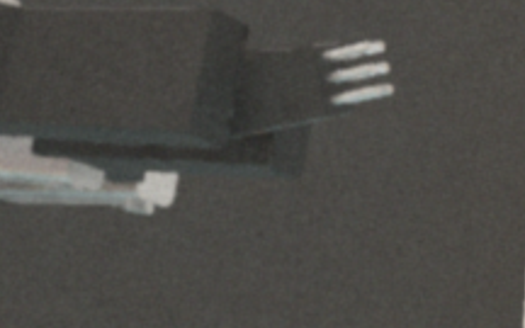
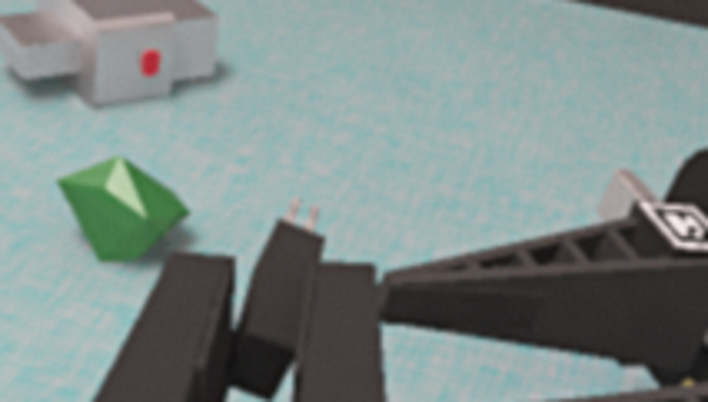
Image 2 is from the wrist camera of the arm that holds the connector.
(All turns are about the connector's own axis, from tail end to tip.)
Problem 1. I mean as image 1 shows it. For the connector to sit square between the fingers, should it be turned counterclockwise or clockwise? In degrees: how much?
20.6 degrees clockwise
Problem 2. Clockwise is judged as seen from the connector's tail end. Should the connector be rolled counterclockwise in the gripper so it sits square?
yes
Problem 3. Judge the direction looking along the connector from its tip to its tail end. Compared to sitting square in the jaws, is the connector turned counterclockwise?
yes
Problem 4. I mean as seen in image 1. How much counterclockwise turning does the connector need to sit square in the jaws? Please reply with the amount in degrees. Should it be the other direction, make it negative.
-20.6
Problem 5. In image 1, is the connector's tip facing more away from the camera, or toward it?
toward
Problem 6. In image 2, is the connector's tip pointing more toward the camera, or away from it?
away
